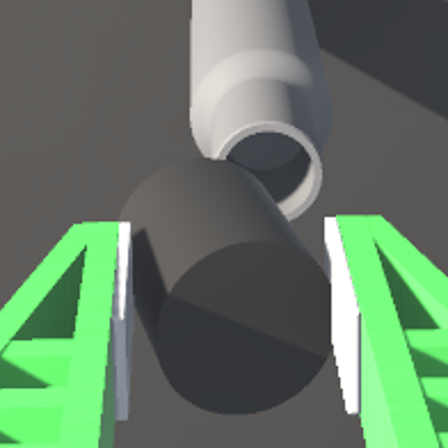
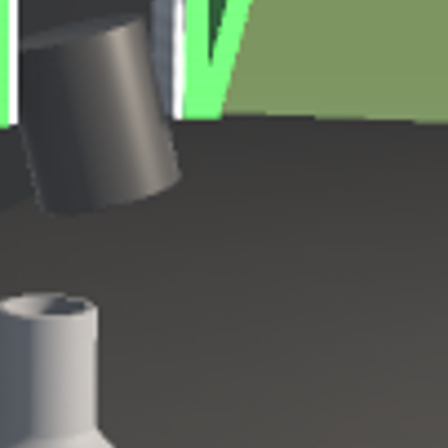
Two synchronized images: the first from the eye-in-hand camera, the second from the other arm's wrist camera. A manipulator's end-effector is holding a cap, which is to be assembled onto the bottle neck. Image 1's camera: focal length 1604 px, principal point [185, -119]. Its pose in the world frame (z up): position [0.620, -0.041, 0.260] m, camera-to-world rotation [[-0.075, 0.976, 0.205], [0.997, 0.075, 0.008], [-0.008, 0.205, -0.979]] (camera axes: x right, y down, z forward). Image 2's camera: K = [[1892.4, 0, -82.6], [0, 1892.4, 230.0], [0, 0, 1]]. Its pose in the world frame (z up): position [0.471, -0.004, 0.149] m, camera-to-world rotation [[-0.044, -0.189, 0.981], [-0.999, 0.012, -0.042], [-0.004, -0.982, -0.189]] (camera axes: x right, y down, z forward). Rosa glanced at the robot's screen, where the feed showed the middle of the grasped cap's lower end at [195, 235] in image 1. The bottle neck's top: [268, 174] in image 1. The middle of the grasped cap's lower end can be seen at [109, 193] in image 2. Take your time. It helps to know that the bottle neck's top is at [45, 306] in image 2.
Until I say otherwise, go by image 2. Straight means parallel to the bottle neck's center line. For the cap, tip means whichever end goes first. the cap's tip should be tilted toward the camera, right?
yes
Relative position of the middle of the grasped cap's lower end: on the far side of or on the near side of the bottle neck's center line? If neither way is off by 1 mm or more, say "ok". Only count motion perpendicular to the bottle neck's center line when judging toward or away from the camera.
Far side
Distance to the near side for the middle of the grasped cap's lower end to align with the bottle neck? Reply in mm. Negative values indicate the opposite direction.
+2.7
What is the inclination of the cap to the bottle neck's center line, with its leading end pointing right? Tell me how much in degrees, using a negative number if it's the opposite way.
+13.7
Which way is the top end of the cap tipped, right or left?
It's tipped left.
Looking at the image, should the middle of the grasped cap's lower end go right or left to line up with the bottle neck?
Left
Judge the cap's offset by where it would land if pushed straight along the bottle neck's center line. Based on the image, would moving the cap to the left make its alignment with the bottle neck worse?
No
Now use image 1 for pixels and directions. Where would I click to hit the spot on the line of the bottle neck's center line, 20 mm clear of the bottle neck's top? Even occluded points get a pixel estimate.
[277, 256]
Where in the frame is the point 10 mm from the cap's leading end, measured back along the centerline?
[221, 280]
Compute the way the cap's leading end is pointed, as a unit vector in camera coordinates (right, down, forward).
[-0.23, -0.21, 0.95]
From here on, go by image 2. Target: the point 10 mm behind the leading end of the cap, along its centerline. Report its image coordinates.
[90, 111]
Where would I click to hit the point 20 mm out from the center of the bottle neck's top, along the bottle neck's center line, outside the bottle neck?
[46, 136]
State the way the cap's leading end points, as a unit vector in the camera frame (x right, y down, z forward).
[0.24, 0.95, 0.20]
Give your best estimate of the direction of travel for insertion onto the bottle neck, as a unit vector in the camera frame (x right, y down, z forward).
[0.00, 0.98, 0.19]
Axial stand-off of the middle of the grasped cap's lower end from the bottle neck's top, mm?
12.9 mm
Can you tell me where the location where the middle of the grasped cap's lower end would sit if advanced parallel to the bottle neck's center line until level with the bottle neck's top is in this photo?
[108, 301]
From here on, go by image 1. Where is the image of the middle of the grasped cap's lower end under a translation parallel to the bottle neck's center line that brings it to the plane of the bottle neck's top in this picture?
[195, 184]
